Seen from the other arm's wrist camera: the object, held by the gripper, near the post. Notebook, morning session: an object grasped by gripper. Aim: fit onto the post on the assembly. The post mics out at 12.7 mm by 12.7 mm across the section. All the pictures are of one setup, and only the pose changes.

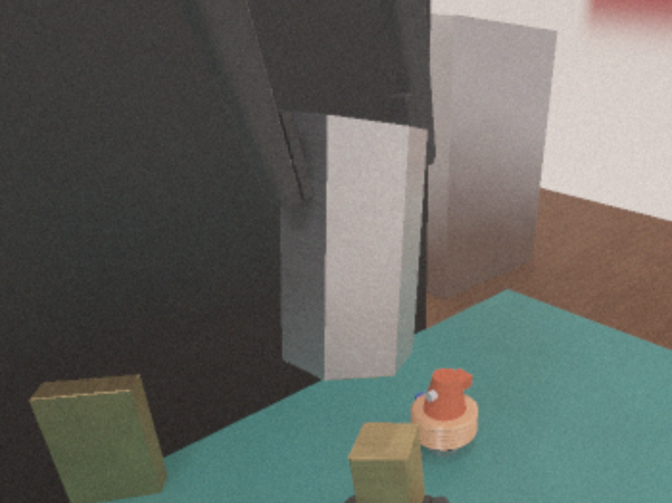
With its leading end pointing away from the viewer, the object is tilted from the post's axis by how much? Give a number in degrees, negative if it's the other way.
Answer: -6
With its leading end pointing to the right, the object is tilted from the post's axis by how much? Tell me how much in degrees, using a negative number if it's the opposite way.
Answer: -9
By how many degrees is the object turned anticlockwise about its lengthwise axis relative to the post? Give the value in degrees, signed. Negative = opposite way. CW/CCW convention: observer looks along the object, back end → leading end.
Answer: -34
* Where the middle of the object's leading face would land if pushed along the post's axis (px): (362, 433)
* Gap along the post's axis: 19.9 mm

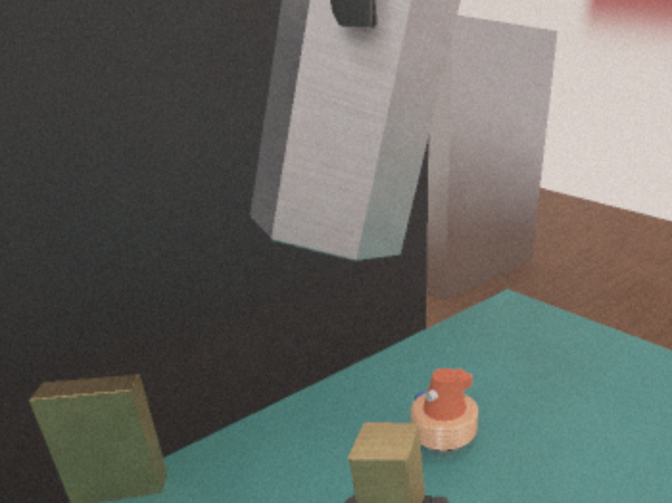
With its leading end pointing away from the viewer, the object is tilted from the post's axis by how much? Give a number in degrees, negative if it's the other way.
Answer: -2
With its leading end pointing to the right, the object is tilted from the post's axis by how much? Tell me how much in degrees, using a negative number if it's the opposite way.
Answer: -18
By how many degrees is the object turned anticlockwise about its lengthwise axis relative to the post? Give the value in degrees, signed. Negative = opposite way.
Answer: 9
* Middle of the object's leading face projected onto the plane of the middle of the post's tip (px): (360, 444)
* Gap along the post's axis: 46.7 mm

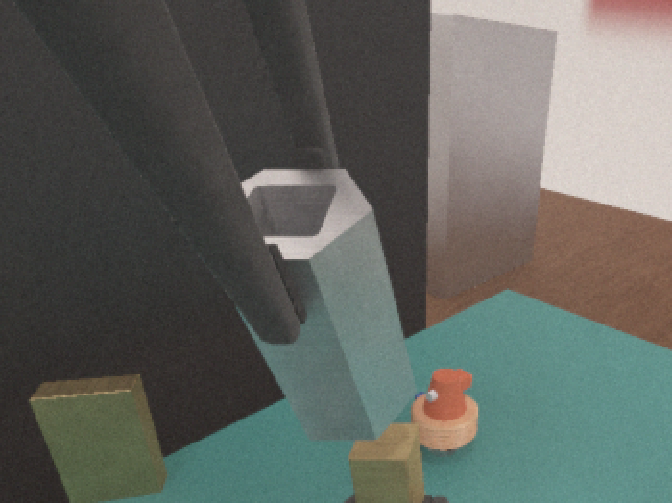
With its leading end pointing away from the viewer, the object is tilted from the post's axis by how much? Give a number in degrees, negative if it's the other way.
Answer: 20
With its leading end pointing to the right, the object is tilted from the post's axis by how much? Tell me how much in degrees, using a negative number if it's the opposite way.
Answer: 7
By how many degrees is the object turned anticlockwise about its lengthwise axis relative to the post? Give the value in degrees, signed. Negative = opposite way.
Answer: 2
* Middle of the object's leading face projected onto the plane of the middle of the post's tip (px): (362, 439)
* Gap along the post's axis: 11.9 mm

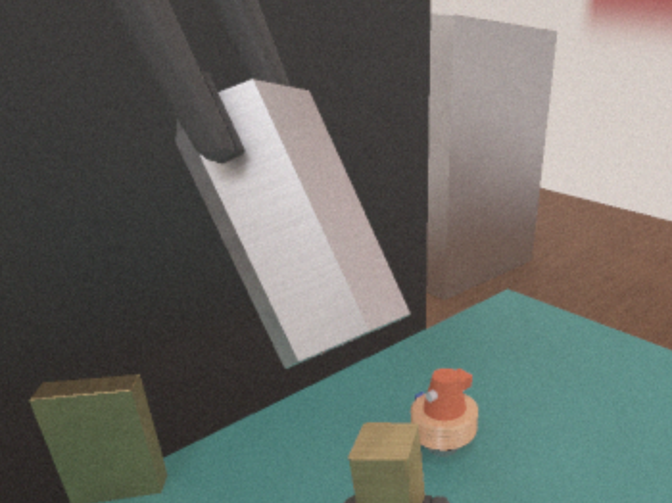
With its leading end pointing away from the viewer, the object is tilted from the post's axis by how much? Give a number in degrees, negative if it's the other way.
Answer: -26
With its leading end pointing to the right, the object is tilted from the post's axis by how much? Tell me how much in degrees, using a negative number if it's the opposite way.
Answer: 16
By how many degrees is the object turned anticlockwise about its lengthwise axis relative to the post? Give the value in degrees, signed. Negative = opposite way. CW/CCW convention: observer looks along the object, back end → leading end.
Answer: 12
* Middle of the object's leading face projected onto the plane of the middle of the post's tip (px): (364, 447)
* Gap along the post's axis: 25.8 mm

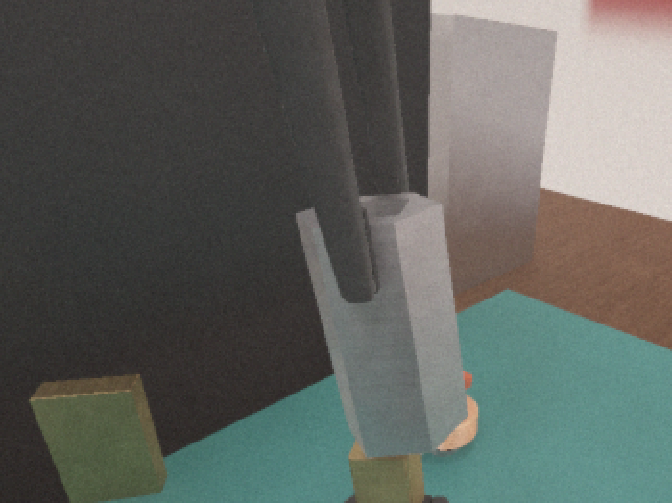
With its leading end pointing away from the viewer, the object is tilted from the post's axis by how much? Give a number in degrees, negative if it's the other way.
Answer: -1
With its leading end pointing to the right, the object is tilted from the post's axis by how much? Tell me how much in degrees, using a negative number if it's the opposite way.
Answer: 4
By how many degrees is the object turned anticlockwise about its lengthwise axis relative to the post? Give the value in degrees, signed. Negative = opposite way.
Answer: 3
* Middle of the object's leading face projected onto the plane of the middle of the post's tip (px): (410, 441)
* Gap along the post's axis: 5.3 mm

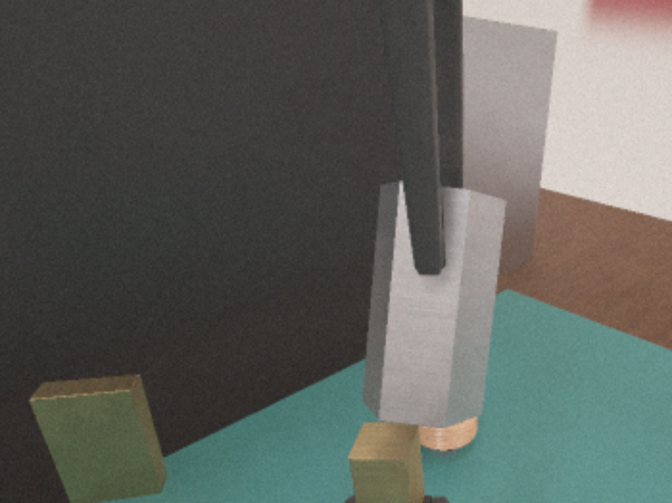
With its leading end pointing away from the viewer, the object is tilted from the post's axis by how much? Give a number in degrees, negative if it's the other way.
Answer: -16
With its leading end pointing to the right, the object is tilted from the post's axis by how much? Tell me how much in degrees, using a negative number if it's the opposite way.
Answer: -11
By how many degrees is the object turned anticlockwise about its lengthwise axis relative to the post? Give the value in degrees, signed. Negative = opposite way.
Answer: 0
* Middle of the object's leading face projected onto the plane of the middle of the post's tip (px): (424, 435)
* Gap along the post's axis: 7.2 mm

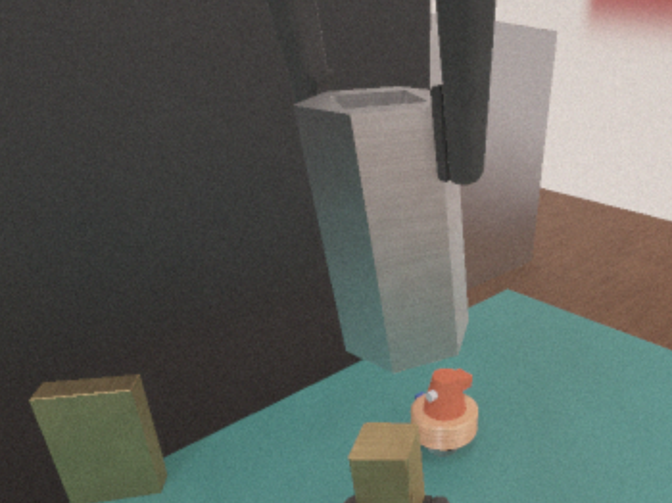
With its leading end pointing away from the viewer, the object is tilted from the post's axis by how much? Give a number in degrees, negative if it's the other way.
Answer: 6
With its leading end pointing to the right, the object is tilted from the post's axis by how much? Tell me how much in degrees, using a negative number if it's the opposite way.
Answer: 2
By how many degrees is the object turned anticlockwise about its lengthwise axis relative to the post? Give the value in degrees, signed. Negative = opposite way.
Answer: 27
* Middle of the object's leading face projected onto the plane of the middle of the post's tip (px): (419, 427)
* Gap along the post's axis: 23.5 mm

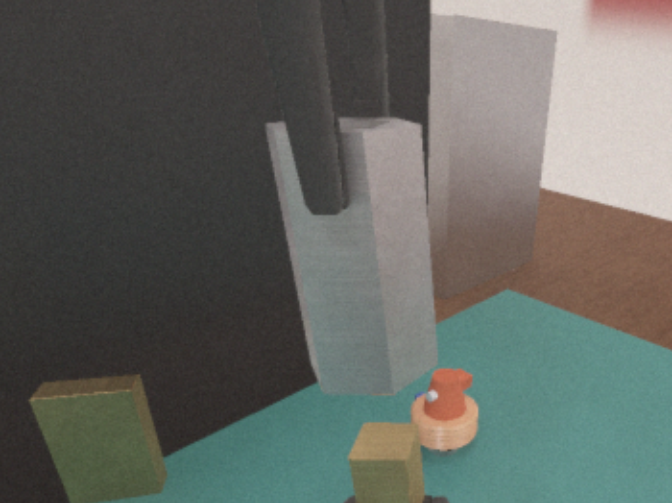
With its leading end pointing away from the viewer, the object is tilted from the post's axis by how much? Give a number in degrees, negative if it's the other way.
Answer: 0
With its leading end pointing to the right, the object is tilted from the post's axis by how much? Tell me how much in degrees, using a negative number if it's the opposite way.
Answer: 0
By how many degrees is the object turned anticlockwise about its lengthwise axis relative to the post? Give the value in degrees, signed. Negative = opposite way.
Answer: 0
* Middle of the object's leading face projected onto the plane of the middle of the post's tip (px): (384, 440)
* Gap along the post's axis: 19.3 mm
